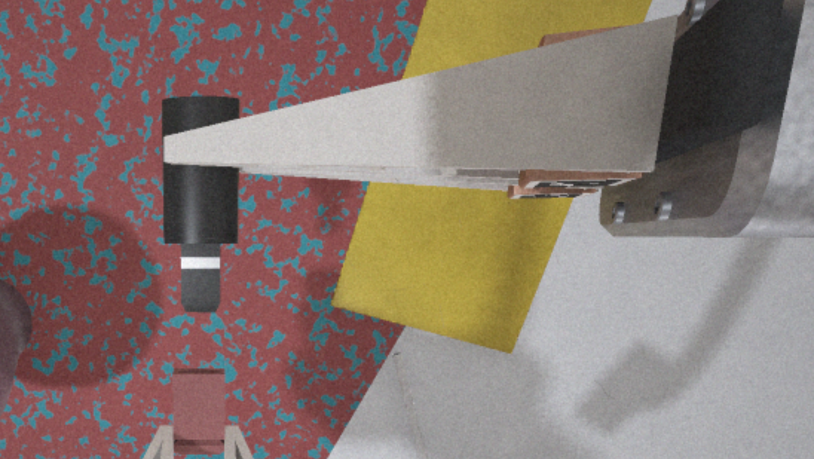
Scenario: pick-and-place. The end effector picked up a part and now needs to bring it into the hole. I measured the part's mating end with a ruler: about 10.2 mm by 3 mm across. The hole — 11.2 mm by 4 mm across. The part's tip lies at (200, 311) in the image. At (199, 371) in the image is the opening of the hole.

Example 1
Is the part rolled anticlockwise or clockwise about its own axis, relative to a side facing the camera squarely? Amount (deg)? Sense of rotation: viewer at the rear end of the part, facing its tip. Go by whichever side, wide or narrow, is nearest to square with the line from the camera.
clockwise, 5°
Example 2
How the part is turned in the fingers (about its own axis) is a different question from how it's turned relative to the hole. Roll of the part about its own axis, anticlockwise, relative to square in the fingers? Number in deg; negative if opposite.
19
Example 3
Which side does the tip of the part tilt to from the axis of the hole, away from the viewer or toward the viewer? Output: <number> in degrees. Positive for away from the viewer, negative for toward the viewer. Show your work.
If it were straight, the part would be seen about 83° from end-on
It's seen about 83° from end-on
Its rear end leans 83 - 83 = 0°
Answer: 0
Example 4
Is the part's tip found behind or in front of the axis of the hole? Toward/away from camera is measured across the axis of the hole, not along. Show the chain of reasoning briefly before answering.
Tip at (200, 311), hole at (199, 371)
Gap along the axis ≈ 17.0 mm
Pushed straight in, it lands at (201, 373)
Its miss has a component of 2.6 px toward the viewer
Scale that way ≈ 0.81 px/mm
Offset = 2.6 / 0.81 = 3.2 mm
Answer: in front
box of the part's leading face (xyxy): [185, 311, 215, 312]
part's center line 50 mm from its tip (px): (200, 111)
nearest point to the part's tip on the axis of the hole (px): (198, 310)
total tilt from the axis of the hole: 0°
